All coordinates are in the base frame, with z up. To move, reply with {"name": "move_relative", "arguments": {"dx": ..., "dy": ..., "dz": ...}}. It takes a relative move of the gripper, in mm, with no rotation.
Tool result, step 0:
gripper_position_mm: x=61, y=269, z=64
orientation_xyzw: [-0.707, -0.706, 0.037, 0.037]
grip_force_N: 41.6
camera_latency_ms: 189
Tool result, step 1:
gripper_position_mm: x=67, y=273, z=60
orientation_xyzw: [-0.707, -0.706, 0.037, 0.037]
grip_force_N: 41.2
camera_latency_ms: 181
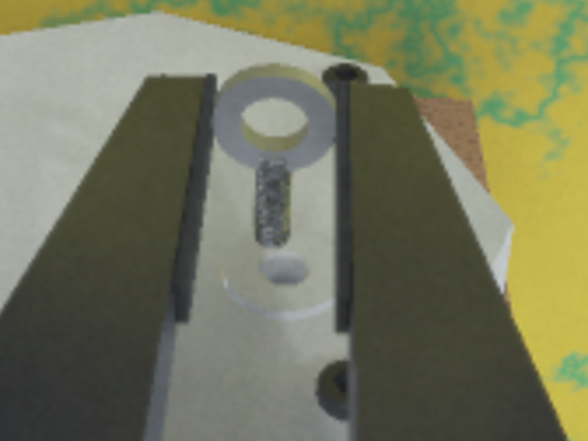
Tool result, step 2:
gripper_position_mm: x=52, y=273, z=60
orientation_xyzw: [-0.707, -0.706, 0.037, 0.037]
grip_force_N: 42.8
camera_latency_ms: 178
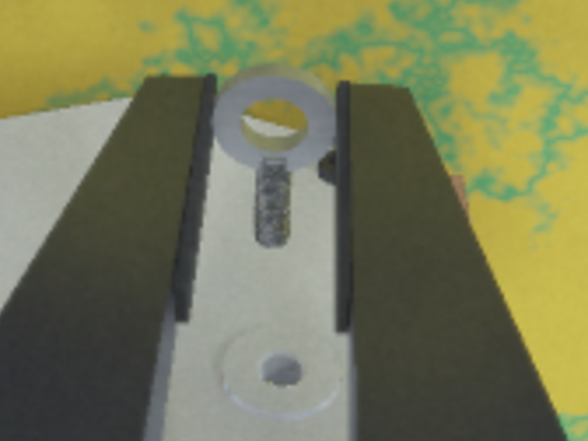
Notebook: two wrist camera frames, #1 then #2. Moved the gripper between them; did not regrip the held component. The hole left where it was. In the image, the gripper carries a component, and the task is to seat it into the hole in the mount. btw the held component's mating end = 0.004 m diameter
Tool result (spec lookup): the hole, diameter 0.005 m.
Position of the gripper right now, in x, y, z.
x=52, y=273, z=60
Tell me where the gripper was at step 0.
x=61, y=269, z=64
